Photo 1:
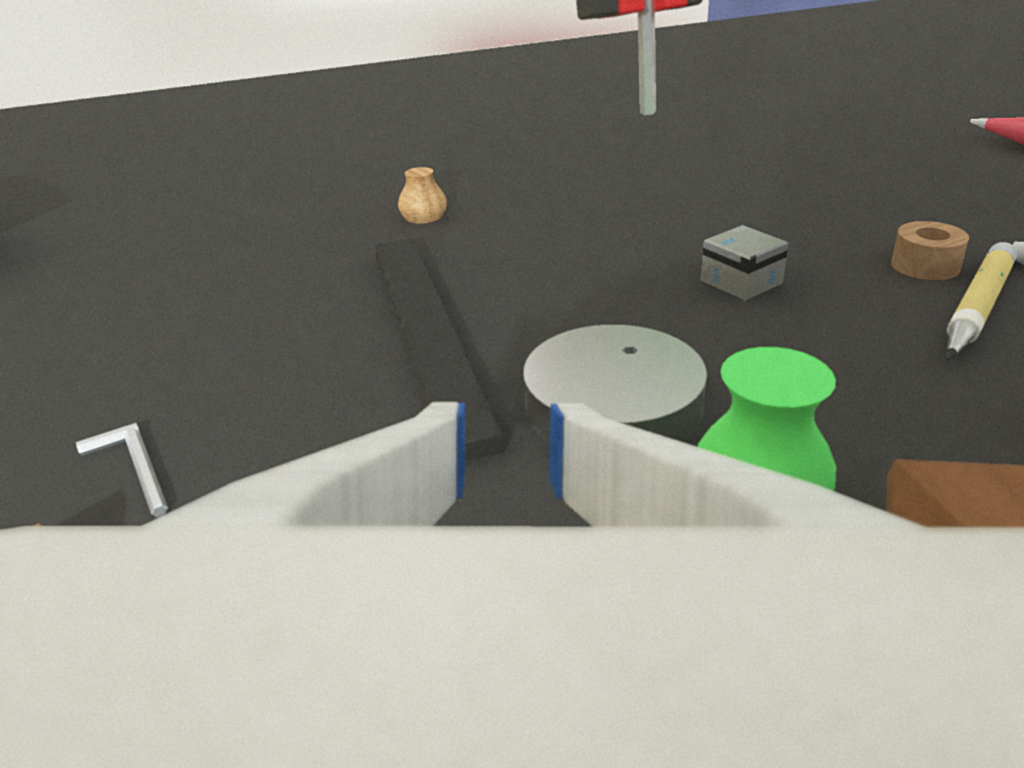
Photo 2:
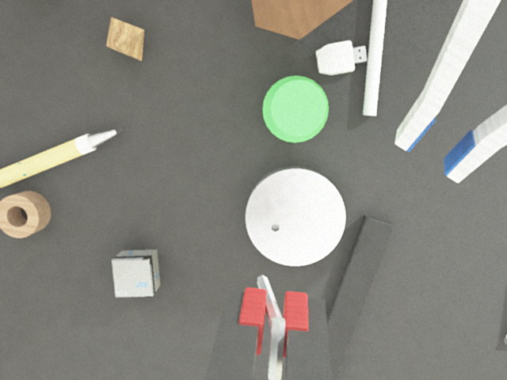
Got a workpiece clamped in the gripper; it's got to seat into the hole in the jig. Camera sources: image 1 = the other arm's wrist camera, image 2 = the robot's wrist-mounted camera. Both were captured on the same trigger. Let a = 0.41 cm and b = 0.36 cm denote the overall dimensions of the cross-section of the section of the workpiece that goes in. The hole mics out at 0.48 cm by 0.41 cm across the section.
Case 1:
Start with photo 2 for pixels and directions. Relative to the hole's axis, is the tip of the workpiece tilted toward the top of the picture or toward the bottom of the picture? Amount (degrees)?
Down, 4°

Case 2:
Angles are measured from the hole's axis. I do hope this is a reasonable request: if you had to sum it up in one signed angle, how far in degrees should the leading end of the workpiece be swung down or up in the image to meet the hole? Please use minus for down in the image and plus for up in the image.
+4°

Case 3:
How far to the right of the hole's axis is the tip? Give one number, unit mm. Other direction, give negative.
-5

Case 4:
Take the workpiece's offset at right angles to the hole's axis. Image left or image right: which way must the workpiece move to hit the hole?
Image right

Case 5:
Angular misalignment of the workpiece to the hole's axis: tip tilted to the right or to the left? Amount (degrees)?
Left, 7°

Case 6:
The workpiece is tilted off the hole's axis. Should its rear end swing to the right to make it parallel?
No

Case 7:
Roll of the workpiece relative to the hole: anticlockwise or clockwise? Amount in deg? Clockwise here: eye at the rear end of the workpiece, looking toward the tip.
0°

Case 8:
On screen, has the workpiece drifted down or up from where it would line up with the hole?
Down

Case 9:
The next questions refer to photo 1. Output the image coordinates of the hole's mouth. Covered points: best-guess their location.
[629, 350]

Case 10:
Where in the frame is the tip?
[648, 112]

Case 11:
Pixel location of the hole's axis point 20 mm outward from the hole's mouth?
[631, 290]

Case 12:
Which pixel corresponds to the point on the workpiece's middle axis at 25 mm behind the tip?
[646, 11]

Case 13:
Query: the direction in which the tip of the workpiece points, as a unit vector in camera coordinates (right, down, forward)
[0.12, 0.75, 0.65]

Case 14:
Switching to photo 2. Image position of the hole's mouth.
[275, 227]

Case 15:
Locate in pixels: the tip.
[262, 280]

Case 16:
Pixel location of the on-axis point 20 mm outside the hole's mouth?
[275, 238]

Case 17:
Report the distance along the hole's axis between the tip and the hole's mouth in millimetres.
68 mm

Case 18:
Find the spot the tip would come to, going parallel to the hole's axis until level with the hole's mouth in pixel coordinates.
[265, 231]

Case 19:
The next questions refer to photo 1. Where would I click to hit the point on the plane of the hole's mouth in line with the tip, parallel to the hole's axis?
[639, 342]
